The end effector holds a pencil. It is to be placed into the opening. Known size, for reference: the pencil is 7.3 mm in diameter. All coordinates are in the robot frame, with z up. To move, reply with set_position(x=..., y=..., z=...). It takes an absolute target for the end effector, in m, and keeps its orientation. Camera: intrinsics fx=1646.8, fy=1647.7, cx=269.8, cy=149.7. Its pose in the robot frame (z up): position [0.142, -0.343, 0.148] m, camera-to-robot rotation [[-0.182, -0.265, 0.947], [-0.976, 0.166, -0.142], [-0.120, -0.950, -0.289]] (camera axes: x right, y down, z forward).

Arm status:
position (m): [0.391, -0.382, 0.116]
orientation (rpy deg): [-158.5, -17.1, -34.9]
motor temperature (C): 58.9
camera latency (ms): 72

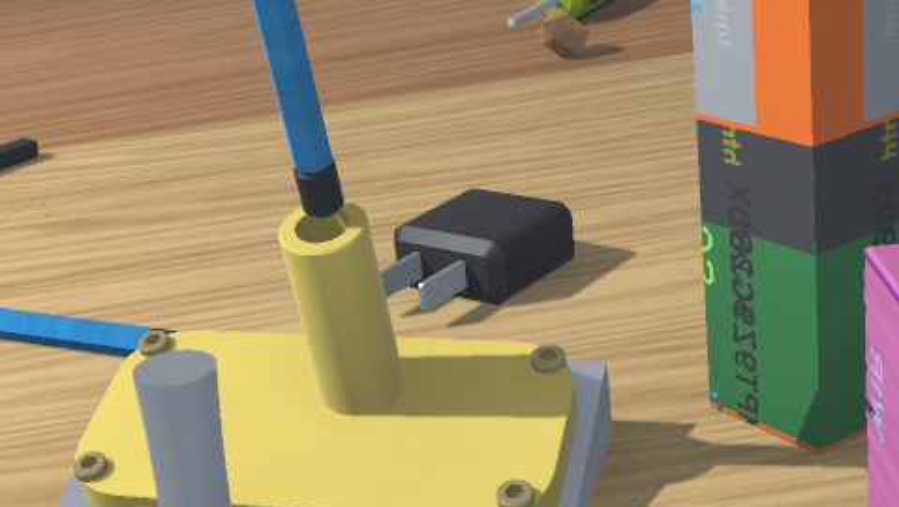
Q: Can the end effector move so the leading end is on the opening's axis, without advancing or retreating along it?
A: set_position(x=0.389, y=-0.381, z=0.115)
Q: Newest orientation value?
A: [-158.5, -17.1, -34.9]
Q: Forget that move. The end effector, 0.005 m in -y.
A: set_position(x=0.391, y=-0.387, z=0.116)
